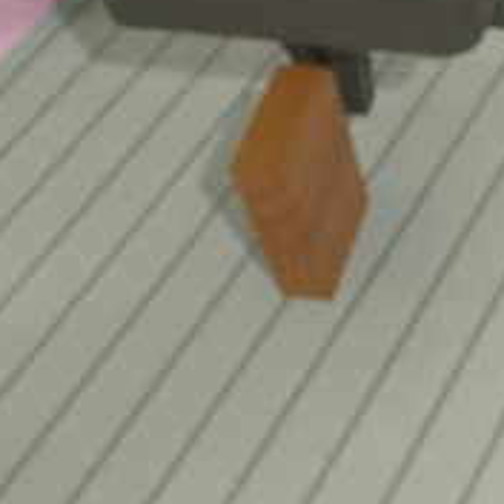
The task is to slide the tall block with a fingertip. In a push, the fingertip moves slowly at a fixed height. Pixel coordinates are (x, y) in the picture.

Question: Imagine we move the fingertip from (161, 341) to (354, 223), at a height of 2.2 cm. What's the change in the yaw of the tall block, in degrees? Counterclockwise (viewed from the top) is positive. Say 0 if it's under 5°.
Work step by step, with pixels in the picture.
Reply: In the picture, it goes mostly right.
The center of mass is at (306, 186). Projected to the push's height, it's at (312, 204).
The push's line passes below the center of mass.
Pushing right, below the center of mass, turns it counterclockwise.
Answer: 33
